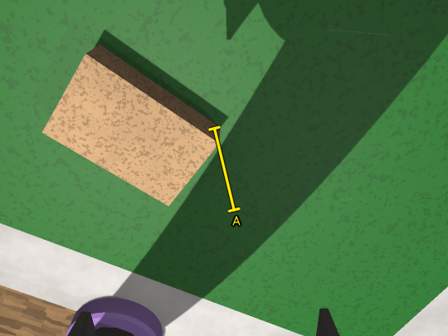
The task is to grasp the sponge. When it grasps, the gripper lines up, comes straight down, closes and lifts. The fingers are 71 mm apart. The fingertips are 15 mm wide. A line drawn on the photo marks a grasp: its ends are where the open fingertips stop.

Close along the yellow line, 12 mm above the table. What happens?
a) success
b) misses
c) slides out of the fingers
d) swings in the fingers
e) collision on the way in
e
